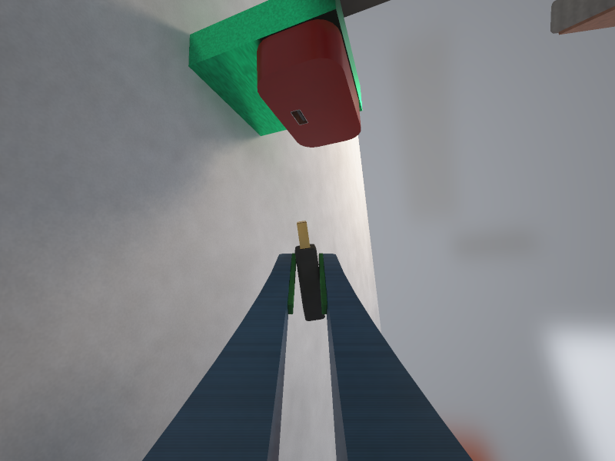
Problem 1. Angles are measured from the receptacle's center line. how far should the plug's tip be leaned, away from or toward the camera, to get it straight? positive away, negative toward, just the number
+15°

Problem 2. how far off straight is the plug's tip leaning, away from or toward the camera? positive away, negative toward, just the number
-15°

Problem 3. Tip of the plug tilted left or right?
Left

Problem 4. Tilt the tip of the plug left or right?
Right

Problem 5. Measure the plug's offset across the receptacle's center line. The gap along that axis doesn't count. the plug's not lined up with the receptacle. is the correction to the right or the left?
to the right

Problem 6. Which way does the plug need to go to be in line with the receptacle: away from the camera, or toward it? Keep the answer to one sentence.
It needs to go away from the camera.
